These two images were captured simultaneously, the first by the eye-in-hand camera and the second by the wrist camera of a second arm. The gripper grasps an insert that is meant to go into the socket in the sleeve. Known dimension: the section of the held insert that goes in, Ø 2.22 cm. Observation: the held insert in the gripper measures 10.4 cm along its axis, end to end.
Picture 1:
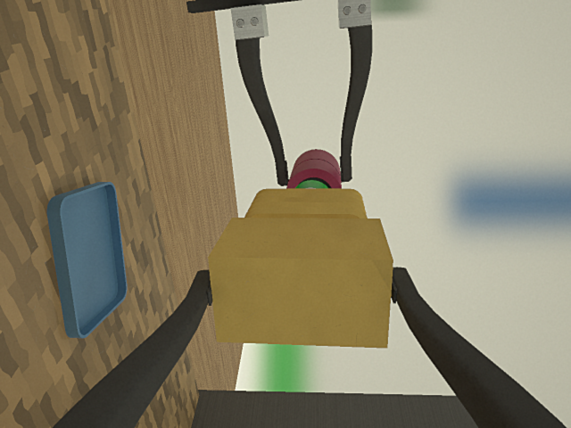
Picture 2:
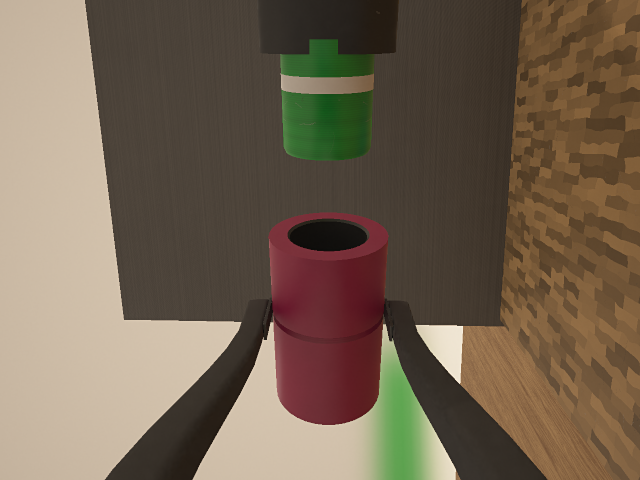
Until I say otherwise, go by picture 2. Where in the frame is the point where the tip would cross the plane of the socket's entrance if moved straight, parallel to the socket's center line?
(327, 243)

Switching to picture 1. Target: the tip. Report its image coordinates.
(311, 199)

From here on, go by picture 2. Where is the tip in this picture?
(327, 150)

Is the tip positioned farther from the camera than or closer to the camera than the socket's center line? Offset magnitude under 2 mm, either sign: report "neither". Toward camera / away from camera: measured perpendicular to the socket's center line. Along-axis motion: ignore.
Closer

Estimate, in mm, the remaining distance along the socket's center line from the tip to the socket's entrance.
26.3 mm

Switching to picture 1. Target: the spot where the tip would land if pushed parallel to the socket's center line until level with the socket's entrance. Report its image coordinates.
(313, 185)

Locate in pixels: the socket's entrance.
(313, 196)

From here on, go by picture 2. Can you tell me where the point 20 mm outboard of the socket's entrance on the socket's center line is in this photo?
(328, 166)

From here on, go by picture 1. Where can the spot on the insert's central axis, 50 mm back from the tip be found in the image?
(307, 235)

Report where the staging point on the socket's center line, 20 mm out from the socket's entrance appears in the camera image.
(312, 207)

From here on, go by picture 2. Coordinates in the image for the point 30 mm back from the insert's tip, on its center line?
(327, 21)

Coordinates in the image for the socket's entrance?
(328, 233)
